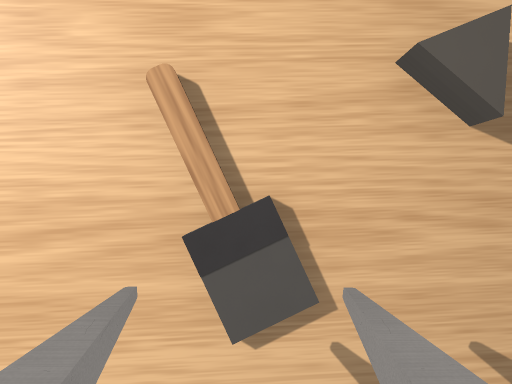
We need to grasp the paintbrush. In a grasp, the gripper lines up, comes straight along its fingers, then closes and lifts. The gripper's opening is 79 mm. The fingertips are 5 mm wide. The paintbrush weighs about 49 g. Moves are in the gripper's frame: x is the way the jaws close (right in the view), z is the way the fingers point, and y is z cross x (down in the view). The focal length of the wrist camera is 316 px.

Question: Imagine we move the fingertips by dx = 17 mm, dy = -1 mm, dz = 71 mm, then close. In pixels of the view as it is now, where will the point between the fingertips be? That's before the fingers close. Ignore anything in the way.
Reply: (270, 225)

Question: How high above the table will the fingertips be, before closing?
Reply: 11 mm

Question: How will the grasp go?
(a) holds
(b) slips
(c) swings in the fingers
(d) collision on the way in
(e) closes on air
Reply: d

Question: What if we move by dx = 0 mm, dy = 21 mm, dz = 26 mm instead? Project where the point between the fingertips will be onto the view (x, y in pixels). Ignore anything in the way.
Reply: (241, 301)

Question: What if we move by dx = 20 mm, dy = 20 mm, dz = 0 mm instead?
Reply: (290, 337)

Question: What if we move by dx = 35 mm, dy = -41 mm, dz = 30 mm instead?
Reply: (321, 174)

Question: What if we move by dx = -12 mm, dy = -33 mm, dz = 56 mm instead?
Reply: (220, 177)

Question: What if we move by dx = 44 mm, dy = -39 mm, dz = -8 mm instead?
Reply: (375, 201)

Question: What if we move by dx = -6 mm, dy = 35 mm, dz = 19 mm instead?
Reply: (227, 335)

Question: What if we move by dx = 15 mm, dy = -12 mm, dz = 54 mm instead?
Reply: (270, 217)
